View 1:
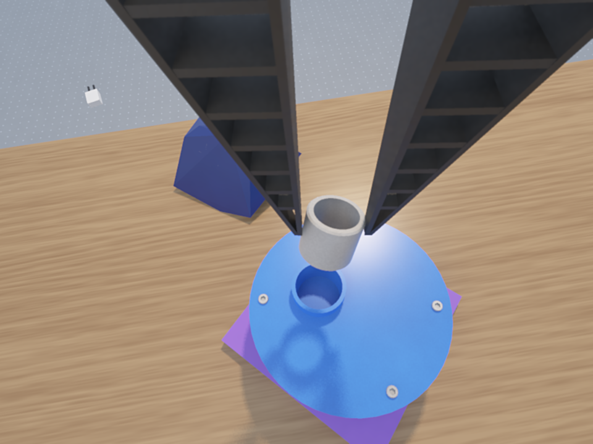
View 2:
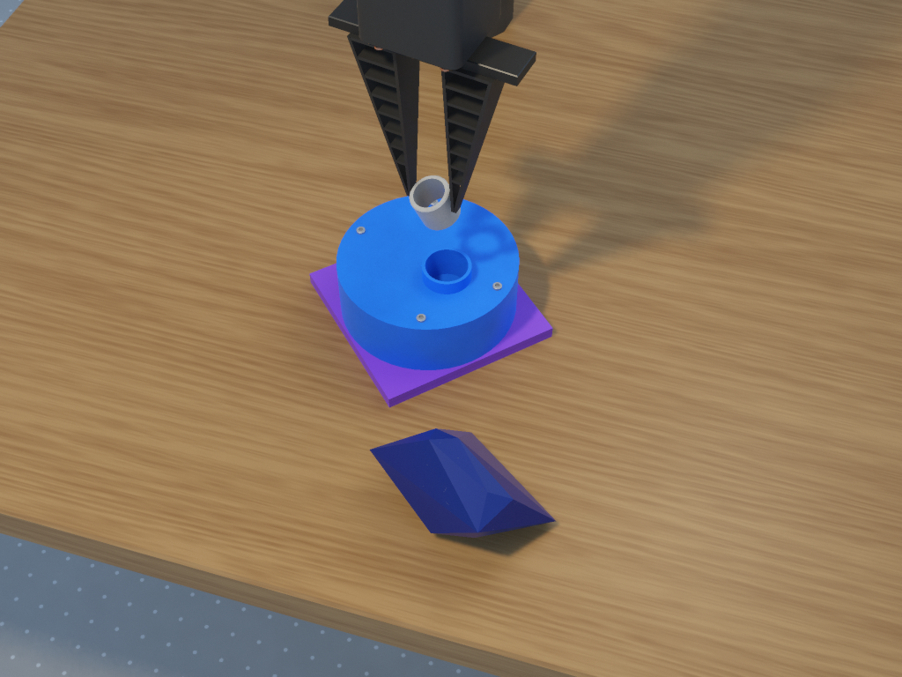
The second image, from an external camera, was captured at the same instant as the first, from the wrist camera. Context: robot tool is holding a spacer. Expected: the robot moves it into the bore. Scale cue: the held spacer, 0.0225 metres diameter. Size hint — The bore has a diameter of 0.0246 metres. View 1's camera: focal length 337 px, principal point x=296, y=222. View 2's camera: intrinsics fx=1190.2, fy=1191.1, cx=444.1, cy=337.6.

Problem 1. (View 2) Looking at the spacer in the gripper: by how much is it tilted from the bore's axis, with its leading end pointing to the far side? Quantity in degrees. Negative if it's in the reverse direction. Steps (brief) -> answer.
Leading end at x=441, y=212
10 mm back along its center line: x=435, y=202
If it were straight, that would be at x=440, y=198
The difference has a component of 2.8 px to the near side
At about 1.33 px/mm, that's 2.8 / 1.33 = 2.1 mm
Its back end leans asin(2.1 / 10) = 12° that way, so its leading end points to the far side
So: 12

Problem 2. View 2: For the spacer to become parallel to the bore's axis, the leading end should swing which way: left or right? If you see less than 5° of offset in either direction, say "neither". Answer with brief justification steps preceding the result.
Leading end at x=441, y=212
10 mm back along its center line: x=435, y=202
If it were straight, that would be at x=440, y=198
The difference has a component of 5.9 px left
At about 1.87 px/mm, that's 5.9 / 1.87 = 3.2 mm
Its back end leans asin(3.2 / 10) = 19° that way, so its leading end points right
So: left
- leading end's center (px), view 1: x=325, y=249
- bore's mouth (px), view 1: x=318, y=285
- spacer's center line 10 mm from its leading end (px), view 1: x=331, y=232
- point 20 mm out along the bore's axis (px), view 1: x=319, y=272
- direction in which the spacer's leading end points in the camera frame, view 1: [-0.15, 0.73, 0.67]
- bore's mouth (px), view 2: x=446, y=265
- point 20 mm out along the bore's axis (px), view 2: x=446, y=241
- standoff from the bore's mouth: 43.3 mm
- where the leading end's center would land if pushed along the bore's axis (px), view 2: x=441, y=266
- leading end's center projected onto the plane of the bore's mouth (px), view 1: x=323, y=282
